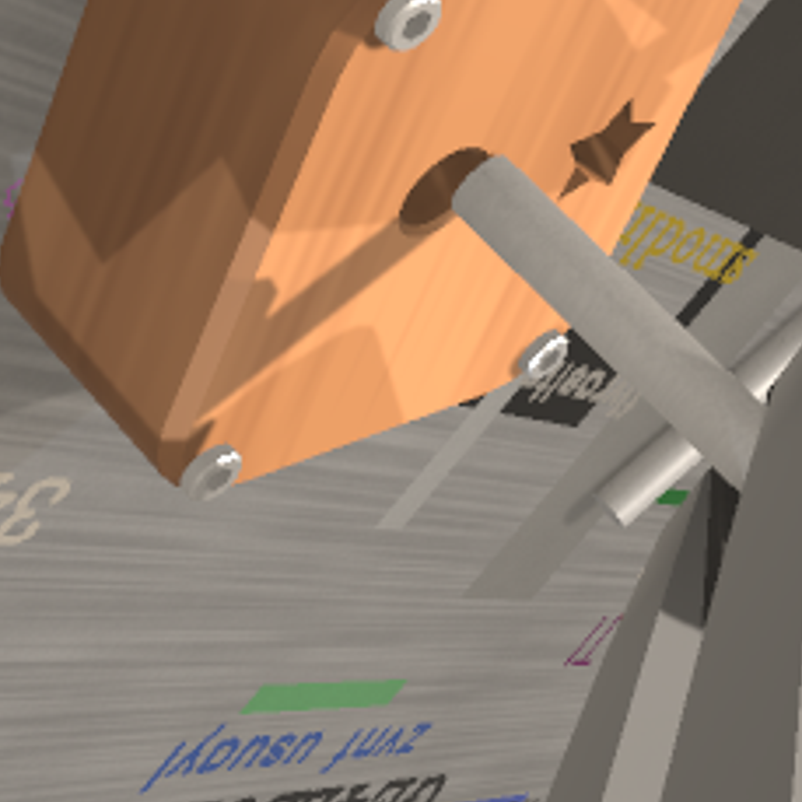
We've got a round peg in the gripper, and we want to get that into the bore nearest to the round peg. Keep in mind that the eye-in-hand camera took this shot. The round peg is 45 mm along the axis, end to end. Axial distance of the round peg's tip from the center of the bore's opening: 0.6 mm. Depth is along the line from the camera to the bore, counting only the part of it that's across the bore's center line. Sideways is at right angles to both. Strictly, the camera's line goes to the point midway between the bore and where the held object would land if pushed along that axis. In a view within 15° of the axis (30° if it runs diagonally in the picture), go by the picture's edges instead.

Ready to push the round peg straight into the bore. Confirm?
No. Tilt the round peg's tail end 7 deg toward the viewer, pivoting on its tip. Shift the round peg 2.6 mm toward the bottom of the picture and 2.2 mm toward the viewer. Then guide it straight in.
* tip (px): (479, 183)
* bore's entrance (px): (444, 192)
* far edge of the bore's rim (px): (461, 208)
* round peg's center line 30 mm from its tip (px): (724, 421)
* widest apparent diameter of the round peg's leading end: 76 px
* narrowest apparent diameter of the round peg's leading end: 26 px
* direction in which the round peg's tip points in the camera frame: [-0.72, -0.65, 0.25]
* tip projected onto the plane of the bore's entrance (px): (475, 179)
